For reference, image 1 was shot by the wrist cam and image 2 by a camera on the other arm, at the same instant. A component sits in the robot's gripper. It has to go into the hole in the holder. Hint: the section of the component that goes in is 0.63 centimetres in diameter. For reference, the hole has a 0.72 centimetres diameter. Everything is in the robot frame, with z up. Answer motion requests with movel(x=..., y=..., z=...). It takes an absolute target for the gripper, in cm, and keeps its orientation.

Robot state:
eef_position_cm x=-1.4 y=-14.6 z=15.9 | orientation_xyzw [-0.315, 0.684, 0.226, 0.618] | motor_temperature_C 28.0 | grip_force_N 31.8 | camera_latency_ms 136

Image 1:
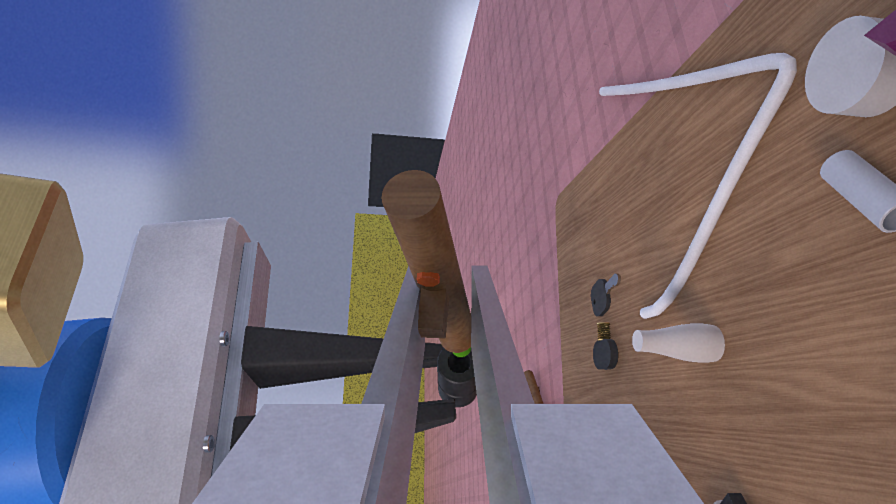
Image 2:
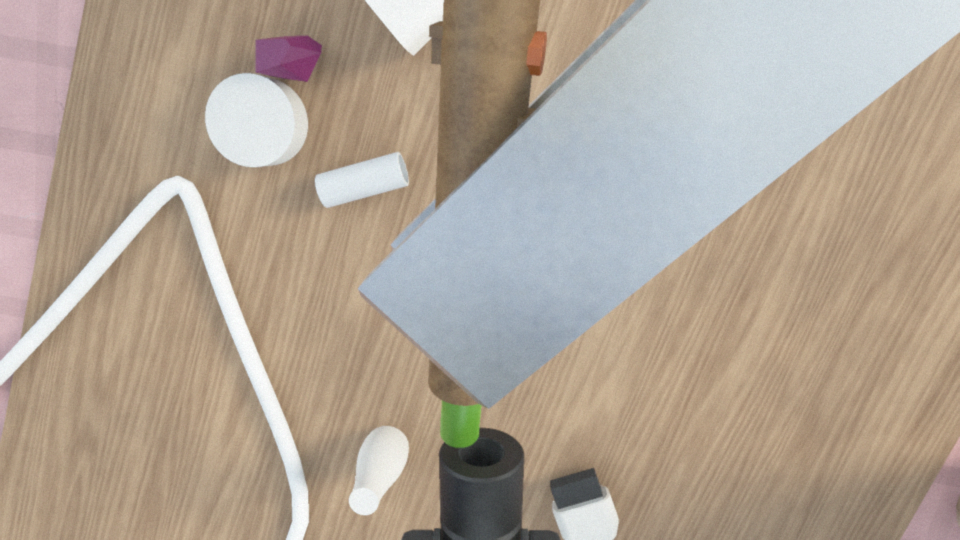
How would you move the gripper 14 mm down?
movel(x=-1.4, y=-14.6, z=14.5)
